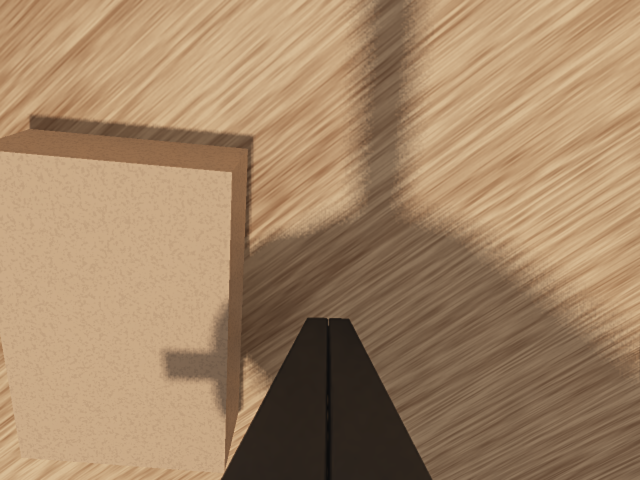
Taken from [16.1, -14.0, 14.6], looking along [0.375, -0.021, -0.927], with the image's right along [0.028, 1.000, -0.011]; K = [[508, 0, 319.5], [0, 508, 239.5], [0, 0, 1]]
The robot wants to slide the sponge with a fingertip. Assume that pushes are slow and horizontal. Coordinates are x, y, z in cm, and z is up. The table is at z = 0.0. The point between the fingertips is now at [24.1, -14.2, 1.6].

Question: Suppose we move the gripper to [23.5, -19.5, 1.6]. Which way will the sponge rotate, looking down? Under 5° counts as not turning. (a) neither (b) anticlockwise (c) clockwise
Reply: a
